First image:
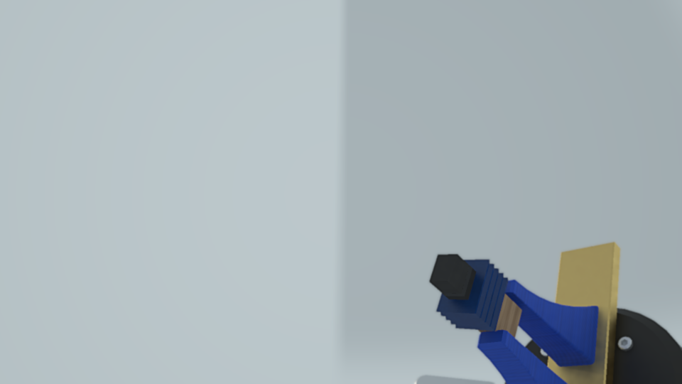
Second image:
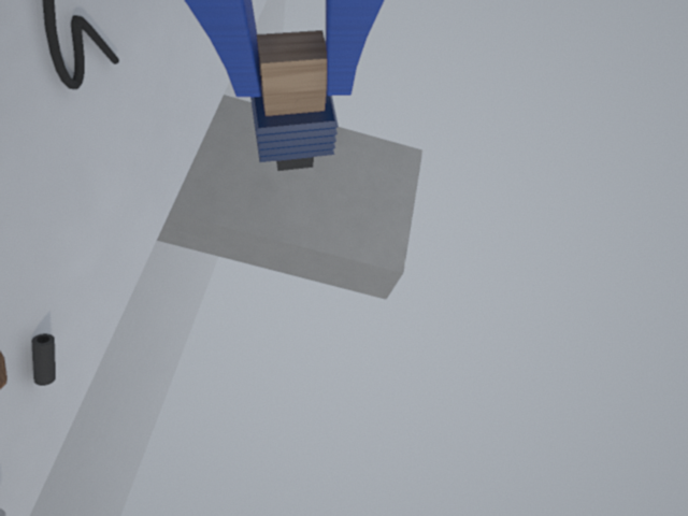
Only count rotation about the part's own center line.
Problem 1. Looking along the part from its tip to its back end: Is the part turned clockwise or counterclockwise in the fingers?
Clockwise
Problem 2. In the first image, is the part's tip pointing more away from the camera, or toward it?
Toward
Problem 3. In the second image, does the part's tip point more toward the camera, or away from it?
Away
